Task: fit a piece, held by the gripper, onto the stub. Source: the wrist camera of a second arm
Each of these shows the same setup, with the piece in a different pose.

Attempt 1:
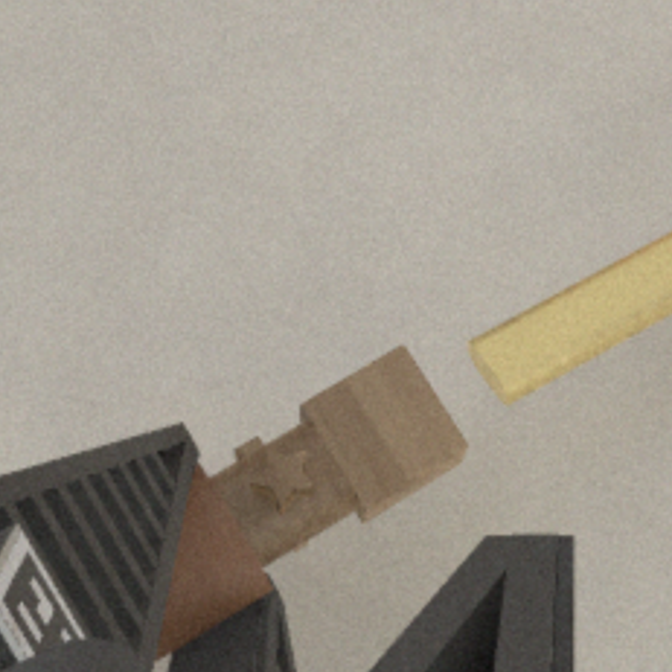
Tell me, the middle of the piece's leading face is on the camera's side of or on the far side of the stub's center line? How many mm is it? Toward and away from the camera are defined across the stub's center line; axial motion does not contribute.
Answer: 0.2 mm to the far side
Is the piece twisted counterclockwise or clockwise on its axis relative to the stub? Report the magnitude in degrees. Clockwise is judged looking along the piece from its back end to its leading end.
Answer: 23° clockwise

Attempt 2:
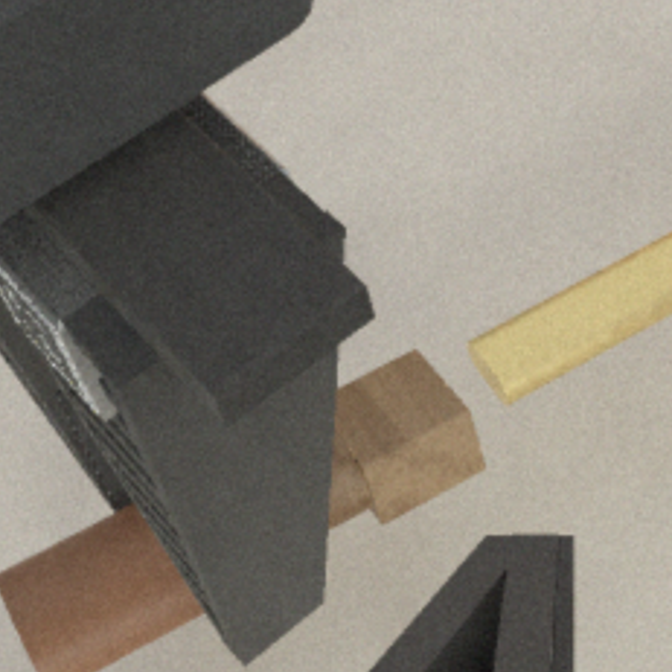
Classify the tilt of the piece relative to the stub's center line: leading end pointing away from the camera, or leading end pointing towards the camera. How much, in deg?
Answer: 1° away
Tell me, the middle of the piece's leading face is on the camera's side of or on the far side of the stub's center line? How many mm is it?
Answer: 1.2 mm to the camera's side
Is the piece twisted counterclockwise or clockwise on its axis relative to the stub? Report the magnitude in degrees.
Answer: 14° counterclockwise

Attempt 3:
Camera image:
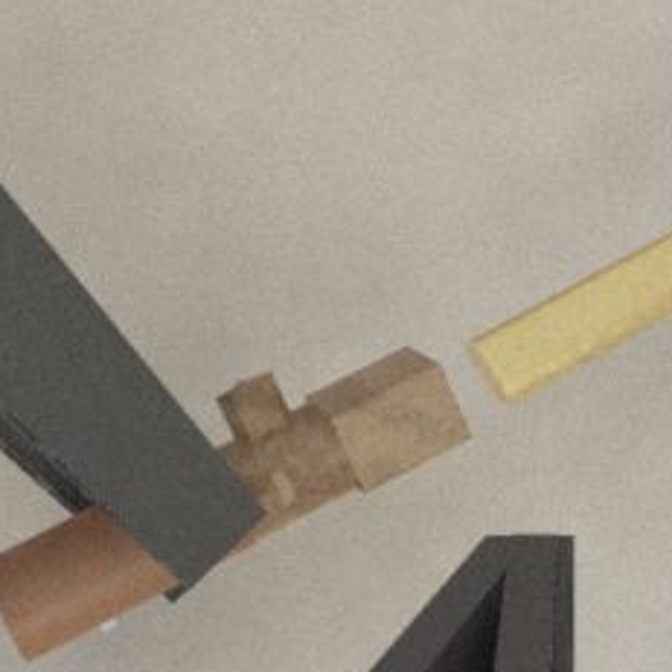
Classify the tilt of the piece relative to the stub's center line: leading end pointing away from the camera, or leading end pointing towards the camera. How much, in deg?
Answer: 1° towards
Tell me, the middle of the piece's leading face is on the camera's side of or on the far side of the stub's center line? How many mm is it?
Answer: 2.1 mm to the camera's side
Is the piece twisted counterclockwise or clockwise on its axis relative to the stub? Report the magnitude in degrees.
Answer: 40° counterclockwise

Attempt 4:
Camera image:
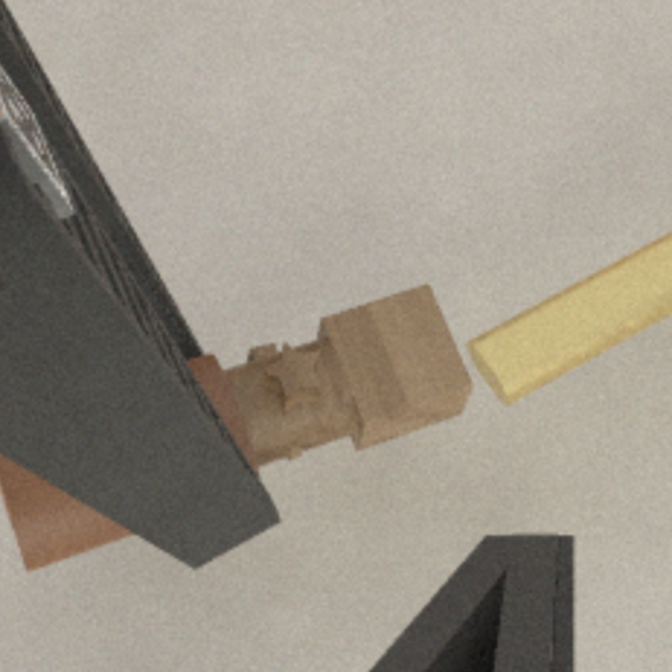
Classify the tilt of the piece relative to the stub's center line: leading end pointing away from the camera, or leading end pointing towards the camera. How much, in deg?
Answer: 3° away
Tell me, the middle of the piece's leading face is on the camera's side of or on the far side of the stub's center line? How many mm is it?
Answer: 6.1 mm to the far side
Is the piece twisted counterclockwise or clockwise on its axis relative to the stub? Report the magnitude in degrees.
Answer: 19° clockwise

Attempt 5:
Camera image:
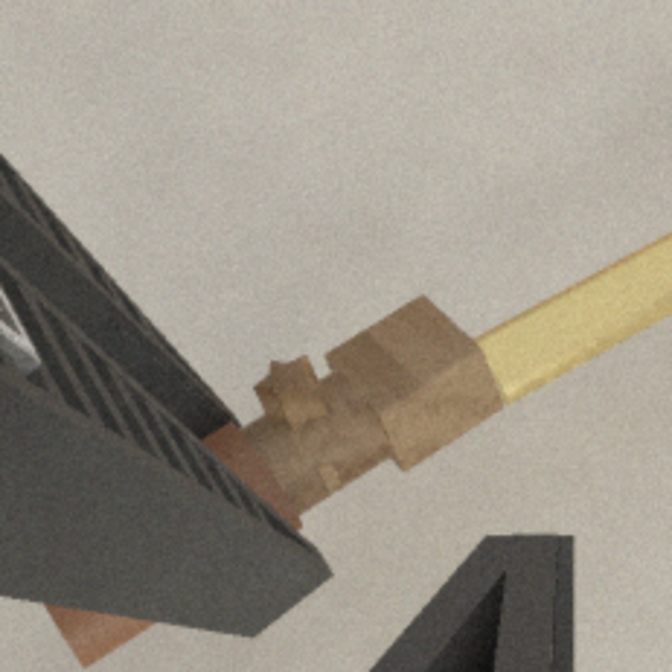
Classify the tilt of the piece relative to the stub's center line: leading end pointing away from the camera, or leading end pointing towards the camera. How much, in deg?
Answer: 0°
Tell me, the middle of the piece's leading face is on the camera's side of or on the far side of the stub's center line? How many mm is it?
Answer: 6.7 mm to the camera's side
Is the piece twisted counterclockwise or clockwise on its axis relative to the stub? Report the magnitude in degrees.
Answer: 16° counterclockwise
